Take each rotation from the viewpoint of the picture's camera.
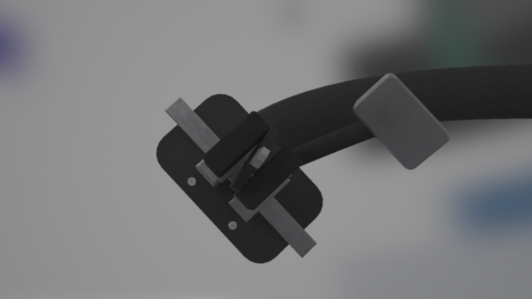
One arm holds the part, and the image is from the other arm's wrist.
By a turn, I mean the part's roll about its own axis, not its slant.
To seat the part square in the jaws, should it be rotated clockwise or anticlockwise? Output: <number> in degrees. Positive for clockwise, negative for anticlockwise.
13
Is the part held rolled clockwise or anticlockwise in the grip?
Anticlockwise
